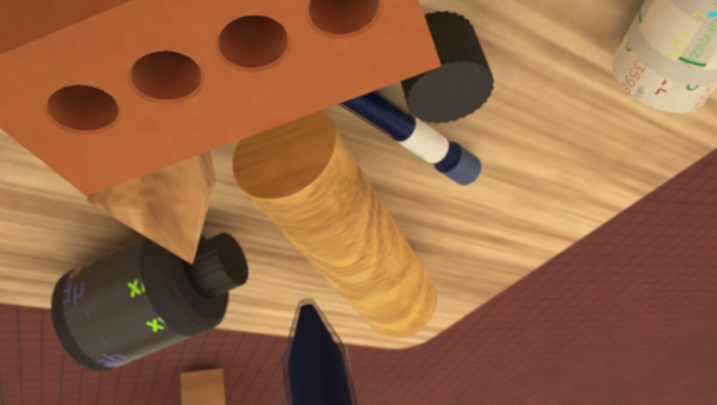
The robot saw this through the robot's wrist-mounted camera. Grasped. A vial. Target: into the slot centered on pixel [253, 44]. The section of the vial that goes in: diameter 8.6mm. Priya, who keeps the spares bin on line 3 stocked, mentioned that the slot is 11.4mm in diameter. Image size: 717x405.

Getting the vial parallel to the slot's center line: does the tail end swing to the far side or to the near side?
near side
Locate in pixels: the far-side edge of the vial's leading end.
[306, 304]
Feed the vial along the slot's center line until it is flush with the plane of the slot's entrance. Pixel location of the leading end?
[270, 71]
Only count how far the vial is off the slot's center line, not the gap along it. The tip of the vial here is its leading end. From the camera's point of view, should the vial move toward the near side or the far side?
Toward the near side.
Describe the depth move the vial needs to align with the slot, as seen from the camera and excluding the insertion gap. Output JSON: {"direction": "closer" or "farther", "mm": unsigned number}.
{"direction": "closer", "mm": 6.5}
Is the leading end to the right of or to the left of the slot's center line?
right
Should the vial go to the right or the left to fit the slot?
It should go to the left.
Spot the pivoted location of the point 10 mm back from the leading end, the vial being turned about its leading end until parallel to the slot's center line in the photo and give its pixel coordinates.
[317, 372]
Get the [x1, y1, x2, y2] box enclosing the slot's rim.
[218, 17, 288, 69]
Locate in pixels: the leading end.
[306, 301]
